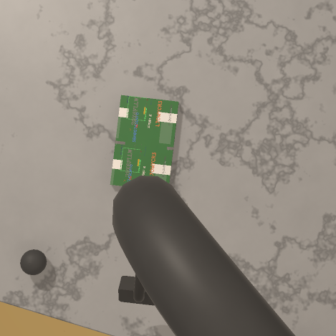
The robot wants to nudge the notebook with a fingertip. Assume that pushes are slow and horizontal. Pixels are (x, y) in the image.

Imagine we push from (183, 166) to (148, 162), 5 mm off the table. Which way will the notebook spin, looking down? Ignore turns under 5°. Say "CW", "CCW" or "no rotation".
CW
